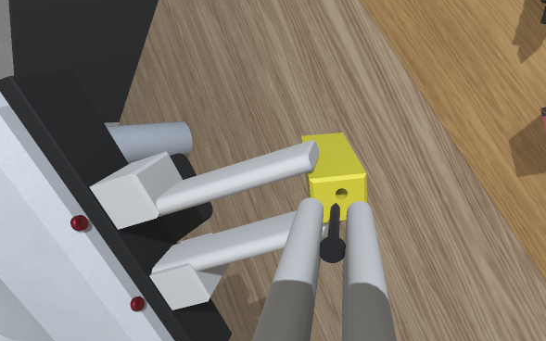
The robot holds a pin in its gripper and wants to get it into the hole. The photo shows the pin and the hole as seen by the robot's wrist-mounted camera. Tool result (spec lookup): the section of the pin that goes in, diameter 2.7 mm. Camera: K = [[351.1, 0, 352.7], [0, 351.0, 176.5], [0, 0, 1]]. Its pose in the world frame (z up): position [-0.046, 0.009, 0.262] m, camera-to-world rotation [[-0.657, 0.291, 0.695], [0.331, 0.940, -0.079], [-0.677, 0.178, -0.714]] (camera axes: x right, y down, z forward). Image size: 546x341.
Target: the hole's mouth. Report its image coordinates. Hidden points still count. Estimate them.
[341, 193]

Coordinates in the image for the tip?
[335, 203]

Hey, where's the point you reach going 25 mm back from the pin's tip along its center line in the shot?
[332, 244]

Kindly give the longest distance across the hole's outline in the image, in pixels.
12 px

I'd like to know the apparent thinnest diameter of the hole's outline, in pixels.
11 px

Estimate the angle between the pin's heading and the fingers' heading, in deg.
0°

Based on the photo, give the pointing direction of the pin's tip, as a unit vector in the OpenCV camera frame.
[-0.02, -0.29, 0.96]

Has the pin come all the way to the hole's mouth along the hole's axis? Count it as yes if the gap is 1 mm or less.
no

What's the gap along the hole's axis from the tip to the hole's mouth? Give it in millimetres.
7.1 mm

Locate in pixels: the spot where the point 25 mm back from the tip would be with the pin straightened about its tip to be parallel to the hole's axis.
[351, 253]

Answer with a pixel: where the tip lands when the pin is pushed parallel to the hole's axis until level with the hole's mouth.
[332, 193]

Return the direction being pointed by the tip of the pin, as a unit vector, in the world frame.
[0.59, -0.36, -0.72]

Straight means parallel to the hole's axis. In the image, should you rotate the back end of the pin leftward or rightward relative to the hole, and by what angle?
Rightward, 7°

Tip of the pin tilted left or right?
Right

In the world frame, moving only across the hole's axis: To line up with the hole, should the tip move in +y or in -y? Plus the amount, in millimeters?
+y, 1.1 mm

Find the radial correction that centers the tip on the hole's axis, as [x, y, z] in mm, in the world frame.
[-1.3, 1.1, -2.3]

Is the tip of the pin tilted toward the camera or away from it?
away

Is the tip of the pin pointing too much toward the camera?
No

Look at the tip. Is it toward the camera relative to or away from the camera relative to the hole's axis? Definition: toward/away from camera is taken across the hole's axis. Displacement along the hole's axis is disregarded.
toward

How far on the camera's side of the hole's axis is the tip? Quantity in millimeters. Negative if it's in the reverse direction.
1.2

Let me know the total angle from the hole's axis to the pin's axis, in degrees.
11°
